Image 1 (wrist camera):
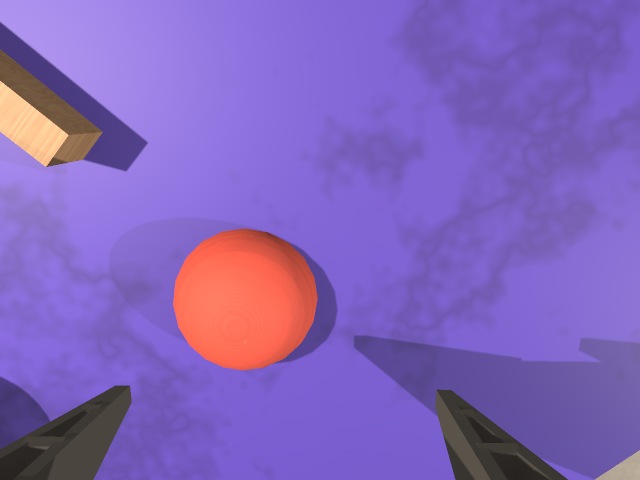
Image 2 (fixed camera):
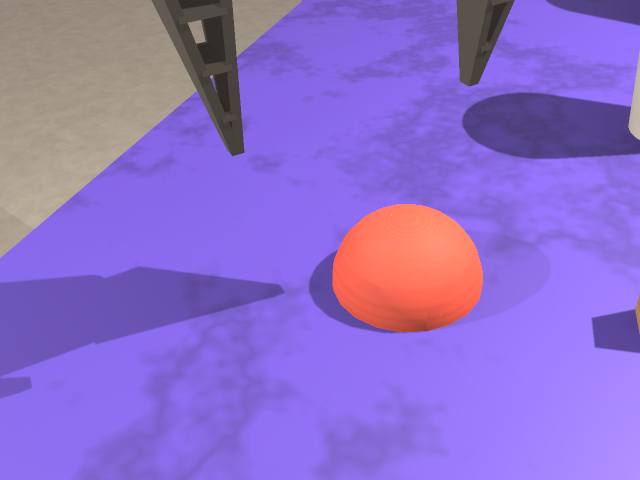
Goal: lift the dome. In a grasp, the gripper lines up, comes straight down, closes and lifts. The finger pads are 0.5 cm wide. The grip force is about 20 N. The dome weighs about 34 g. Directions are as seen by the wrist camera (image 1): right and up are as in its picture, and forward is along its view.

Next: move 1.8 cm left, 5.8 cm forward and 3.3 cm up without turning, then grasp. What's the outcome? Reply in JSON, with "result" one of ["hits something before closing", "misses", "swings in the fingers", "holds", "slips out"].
{"result": "slips out"}

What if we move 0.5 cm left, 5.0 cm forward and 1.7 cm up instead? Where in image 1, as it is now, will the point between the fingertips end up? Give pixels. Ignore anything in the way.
(279, 304)

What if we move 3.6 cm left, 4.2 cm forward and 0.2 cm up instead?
(187, 351)

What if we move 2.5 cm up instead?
(281, 300)

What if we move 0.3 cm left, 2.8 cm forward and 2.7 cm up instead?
(279, 281)
